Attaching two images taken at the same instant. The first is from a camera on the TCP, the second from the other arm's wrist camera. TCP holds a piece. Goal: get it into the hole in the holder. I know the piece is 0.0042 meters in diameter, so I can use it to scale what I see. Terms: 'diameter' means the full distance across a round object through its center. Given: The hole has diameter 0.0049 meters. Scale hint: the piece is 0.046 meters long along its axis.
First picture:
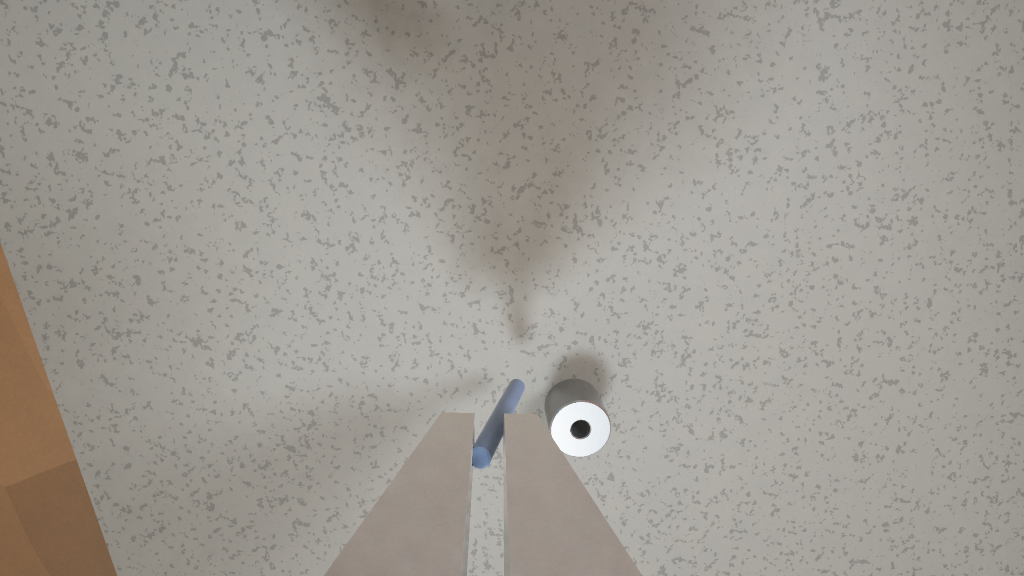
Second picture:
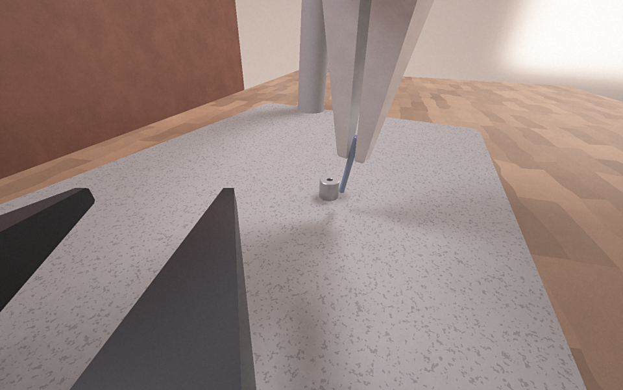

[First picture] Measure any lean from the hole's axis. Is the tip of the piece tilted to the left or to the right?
The tip is tilted to the right.

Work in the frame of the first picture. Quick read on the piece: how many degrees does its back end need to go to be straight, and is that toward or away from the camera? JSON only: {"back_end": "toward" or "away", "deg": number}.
{"back_end": "away", "deg": 8}

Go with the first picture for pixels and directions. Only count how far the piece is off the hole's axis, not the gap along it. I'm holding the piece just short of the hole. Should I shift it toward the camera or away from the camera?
I should shift it away from the camera.

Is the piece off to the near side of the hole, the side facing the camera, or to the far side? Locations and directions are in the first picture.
near

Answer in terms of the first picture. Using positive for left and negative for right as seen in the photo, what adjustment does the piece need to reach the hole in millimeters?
-13.1 mm

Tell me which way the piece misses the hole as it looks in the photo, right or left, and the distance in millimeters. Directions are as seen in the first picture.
Left, 13.1 millimeters

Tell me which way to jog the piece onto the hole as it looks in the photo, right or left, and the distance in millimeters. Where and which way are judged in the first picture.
Right, 13.1 millimeters
